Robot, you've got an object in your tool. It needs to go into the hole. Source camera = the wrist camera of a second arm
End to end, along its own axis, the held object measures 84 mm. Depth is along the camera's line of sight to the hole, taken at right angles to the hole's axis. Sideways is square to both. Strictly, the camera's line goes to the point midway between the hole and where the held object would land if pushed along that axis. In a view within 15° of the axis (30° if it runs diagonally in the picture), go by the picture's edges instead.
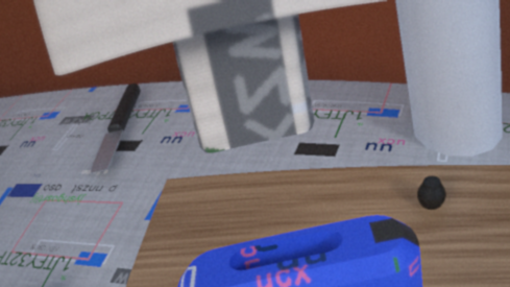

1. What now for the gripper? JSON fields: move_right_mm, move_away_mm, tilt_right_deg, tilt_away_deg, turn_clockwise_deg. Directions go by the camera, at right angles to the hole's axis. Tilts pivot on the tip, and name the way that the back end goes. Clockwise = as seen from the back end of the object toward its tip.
{"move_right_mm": 0.0, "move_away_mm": 0.0, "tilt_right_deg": 0, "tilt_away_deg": 0, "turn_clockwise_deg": 0}
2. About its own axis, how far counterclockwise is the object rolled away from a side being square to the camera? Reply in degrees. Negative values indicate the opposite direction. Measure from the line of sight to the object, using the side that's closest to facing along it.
-6
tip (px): (257, 137)
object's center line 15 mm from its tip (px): (234, 26)
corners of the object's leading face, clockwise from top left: (206, 144), (310, 121), (312, 131), (203, 155)
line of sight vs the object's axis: 67°
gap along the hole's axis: 18.4 mm
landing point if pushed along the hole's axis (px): (285, 250)
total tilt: 0°
